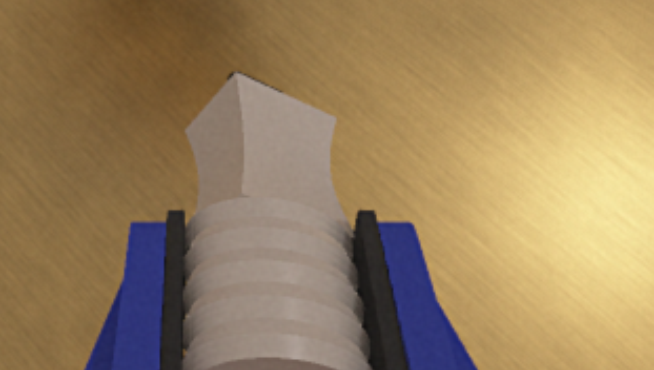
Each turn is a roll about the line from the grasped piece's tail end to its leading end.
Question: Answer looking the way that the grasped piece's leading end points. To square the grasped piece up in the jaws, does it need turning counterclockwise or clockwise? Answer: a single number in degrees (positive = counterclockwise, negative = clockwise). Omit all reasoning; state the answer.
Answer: 32
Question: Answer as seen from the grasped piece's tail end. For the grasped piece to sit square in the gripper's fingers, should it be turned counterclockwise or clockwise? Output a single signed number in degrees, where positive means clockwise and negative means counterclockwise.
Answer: -32
